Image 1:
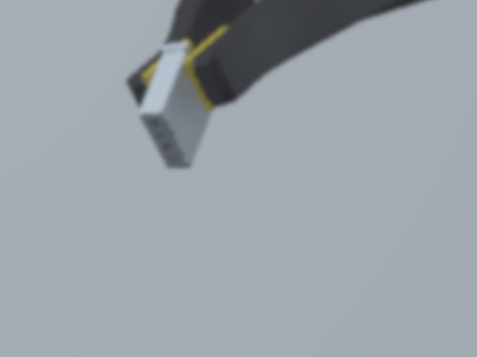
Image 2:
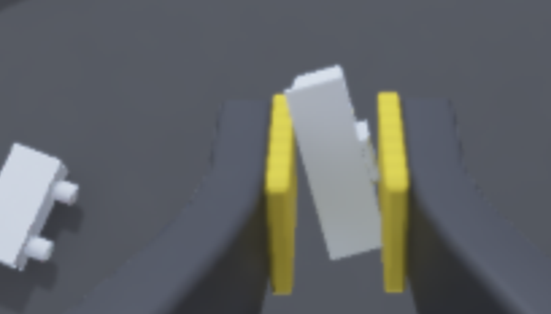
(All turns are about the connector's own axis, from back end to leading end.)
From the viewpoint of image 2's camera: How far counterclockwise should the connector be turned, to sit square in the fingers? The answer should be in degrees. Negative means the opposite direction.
-15
